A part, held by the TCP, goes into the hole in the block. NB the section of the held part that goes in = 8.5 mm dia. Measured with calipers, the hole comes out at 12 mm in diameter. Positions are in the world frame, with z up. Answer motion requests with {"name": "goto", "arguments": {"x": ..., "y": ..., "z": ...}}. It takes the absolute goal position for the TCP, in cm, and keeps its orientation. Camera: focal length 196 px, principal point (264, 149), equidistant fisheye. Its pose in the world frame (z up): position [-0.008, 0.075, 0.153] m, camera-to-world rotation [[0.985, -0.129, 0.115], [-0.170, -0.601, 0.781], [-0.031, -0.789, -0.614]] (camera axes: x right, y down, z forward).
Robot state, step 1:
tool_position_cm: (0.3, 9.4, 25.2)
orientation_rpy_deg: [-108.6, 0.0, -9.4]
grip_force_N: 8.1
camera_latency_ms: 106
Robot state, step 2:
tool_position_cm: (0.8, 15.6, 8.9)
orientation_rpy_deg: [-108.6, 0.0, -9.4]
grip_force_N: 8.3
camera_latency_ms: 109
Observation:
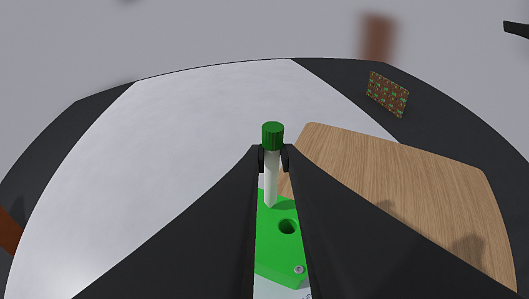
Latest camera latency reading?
109 ms

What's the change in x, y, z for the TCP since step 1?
(0.5, 6.2, -16.3)

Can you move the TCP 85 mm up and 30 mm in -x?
{"name": "goto", "arguments": {"x": -2.2, "y": 15.6, "z": 17.4}}

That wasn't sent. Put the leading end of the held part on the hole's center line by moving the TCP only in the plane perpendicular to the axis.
{"name": "goto", "arguments": {"x": 1.7, "y": 13.9, "z": 8.9}}
